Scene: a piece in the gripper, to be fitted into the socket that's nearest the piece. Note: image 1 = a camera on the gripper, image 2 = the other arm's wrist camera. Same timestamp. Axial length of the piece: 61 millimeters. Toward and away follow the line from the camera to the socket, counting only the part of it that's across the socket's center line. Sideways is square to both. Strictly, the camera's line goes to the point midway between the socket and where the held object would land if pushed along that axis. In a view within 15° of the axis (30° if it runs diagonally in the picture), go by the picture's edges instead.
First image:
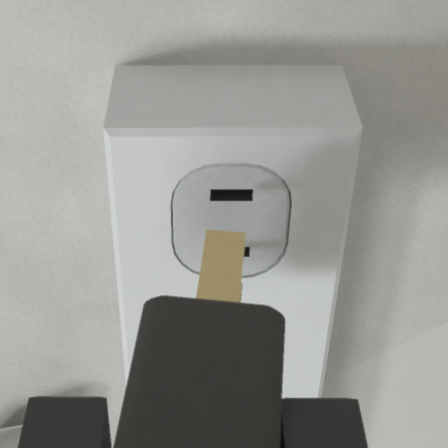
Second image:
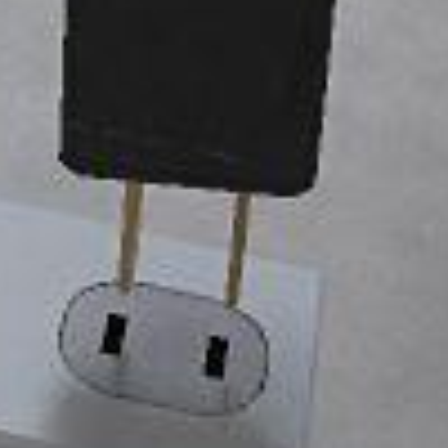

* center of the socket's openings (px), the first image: [230, 224]
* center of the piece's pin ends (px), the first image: [225, 258]
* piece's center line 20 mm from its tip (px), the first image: [212, 361]
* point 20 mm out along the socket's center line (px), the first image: [235, 305]
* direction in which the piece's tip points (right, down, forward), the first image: [0.12, -0.70, 0.70]
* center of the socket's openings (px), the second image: [165, 346]
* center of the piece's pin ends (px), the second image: [180, 286]
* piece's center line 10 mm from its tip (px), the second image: [186, 214]
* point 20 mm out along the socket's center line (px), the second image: [200, 221]
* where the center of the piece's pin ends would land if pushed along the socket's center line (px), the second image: [165, 339]
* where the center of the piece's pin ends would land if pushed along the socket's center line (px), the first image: [223, 225]
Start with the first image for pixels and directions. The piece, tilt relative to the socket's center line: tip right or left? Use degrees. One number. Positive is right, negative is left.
7.4
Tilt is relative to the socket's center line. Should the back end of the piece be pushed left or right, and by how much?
Right, 7.4°
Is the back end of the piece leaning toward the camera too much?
No
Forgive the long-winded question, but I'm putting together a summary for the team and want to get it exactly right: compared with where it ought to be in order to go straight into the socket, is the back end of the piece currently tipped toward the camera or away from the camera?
Away
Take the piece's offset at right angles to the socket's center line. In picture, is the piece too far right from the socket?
No
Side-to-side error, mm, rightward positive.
-1.2 mm
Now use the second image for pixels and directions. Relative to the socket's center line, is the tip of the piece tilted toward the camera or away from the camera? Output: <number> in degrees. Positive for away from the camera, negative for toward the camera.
-6.5
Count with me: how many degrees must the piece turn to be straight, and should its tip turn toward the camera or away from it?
6.5 degrees, away from the camera.
